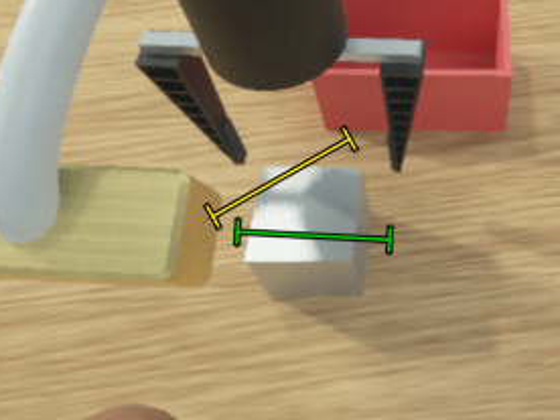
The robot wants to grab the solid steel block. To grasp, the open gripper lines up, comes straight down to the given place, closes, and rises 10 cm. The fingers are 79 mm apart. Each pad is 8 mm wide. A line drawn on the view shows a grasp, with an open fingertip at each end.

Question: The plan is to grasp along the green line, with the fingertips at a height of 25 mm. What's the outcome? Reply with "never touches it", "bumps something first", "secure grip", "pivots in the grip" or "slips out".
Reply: secure grip
